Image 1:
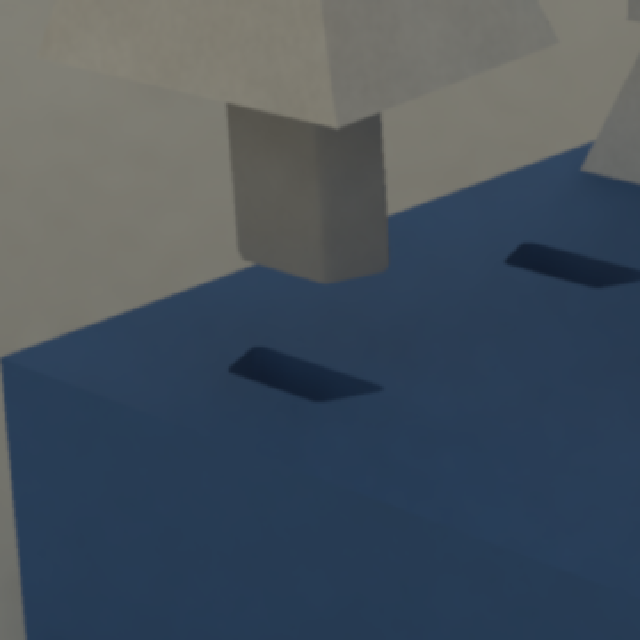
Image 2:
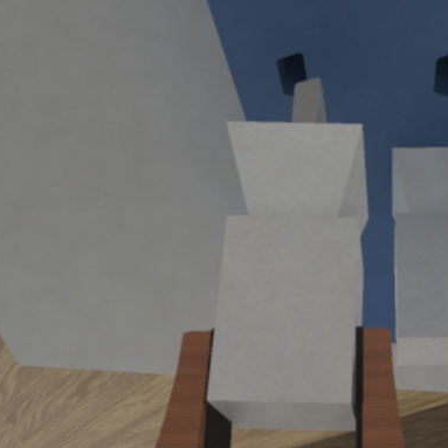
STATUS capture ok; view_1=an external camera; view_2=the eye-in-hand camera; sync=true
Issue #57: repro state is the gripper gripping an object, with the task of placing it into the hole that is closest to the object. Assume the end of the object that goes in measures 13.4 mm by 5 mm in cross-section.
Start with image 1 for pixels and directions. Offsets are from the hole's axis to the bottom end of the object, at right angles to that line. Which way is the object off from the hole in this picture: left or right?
right

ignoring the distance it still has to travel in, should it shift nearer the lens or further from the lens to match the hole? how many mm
nearer the lens, 4.7 mm

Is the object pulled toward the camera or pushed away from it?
pushed

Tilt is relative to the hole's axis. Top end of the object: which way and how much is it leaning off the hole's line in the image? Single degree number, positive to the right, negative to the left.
-1.6°
